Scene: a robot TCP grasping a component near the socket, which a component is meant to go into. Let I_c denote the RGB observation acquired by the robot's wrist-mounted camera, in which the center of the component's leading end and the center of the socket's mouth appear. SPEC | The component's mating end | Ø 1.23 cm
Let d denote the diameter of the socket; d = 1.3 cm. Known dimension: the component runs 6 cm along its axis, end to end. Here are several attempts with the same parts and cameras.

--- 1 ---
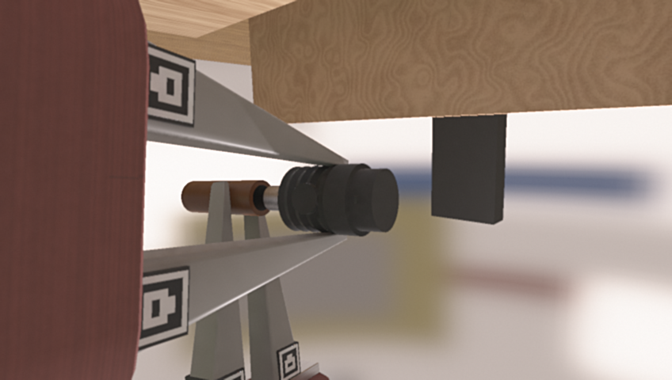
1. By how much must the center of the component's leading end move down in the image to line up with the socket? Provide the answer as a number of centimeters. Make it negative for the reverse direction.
0.00

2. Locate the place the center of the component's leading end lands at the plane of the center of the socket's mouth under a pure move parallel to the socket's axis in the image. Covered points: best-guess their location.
(262, 197)

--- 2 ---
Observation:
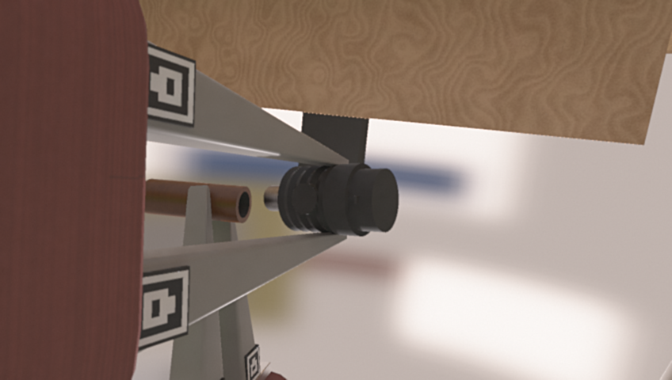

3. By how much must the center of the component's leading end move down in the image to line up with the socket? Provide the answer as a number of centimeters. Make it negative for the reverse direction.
0.44

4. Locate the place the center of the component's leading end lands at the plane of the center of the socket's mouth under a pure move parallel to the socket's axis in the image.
(247, 195)

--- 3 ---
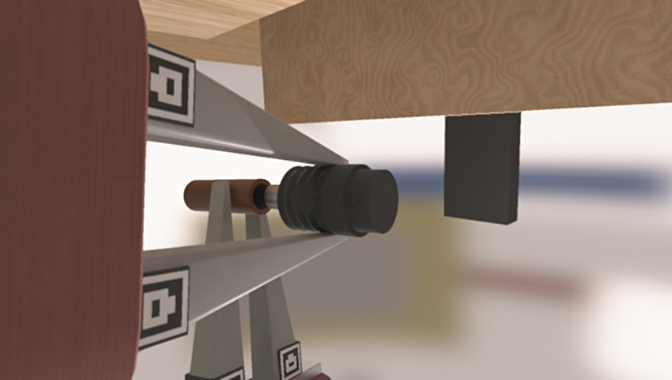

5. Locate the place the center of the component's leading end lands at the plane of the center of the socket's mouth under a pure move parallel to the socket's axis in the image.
(264, 196)

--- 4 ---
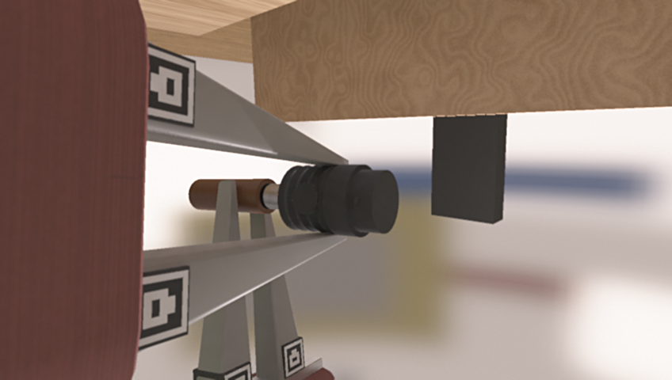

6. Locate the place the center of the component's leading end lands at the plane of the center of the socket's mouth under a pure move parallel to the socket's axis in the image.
(261, 196)

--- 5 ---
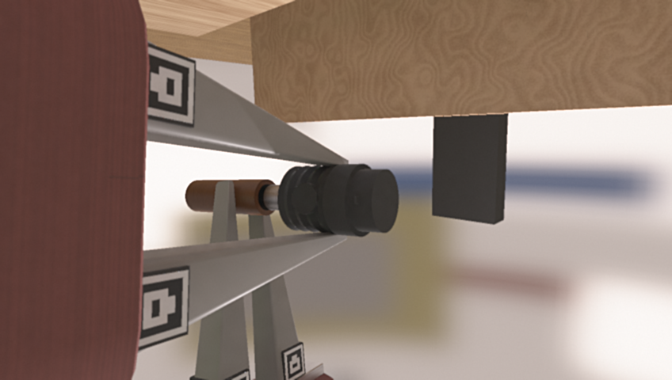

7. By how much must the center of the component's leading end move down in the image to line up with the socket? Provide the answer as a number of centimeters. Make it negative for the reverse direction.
0.00

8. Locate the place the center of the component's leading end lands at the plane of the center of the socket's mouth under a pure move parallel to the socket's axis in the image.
(267, 197)

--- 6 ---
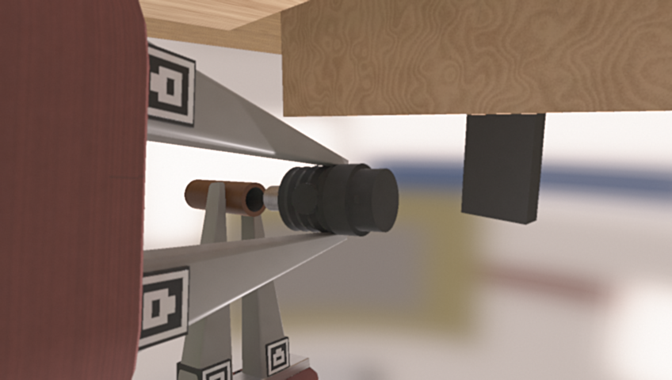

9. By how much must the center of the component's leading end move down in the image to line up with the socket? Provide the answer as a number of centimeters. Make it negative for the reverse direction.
0.15

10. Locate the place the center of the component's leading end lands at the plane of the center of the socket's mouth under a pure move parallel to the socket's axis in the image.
(249, 196)

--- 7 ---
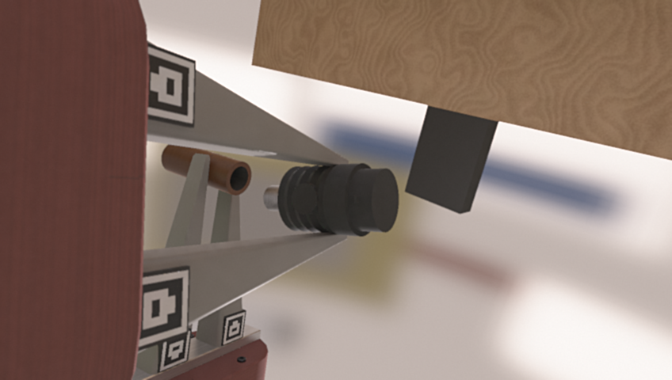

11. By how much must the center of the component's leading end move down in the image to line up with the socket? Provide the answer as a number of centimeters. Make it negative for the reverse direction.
-0.39

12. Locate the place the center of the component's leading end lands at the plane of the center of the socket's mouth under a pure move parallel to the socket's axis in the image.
(235, 185)

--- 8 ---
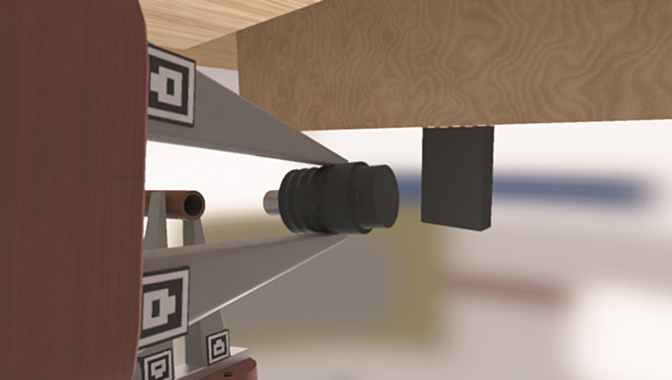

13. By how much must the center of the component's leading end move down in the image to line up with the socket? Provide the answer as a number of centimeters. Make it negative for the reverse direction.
0.27

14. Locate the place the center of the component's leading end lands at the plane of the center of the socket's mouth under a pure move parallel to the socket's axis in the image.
(184, 200)
